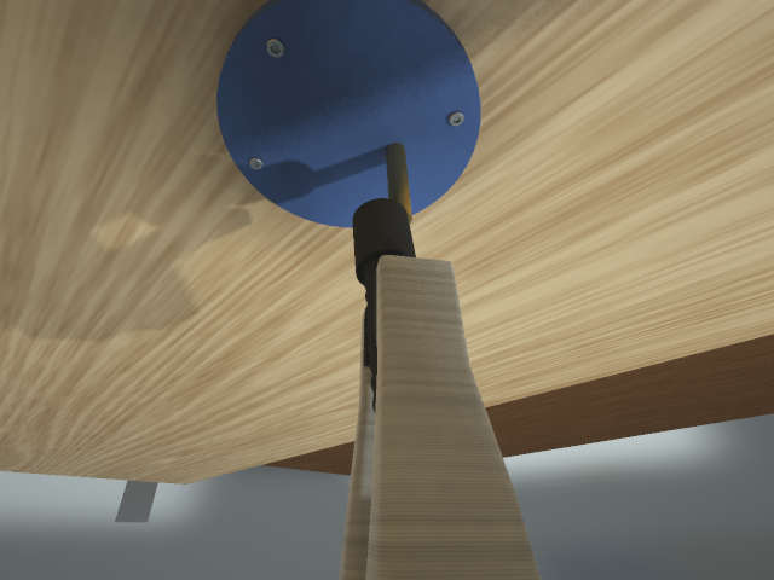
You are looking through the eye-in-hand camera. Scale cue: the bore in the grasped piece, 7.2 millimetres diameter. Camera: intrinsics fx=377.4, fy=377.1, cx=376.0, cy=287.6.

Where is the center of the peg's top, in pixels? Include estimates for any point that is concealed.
(400, 219)
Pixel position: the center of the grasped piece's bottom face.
(380, 219)
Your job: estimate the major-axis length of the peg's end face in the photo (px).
23 px
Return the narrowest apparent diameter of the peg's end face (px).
16 px
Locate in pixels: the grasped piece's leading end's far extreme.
(381, 239)
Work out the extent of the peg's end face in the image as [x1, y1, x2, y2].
[389, 211, 412, 227]
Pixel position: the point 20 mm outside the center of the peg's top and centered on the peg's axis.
(405, 274)
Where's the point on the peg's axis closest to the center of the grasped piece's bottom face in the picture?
(401, 221)
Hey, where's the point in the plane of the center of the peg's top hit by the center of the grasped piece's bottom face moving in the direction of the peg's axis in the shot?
(380, 217)
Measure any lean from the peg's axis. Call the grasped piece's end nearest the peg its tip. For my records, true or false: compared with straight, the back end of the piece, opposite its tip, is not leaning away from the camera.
True
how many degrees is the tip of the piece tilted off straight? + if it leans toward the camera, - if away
-4°
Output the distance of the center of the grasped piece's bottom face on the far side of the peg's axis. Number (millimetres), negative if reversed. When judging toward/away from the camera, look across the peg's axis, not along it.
-1.3
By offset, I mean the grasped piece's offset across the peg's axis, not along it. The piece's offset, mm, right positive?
-6.0 mm
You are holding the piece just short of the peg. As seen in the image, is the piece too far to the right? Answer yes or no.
No
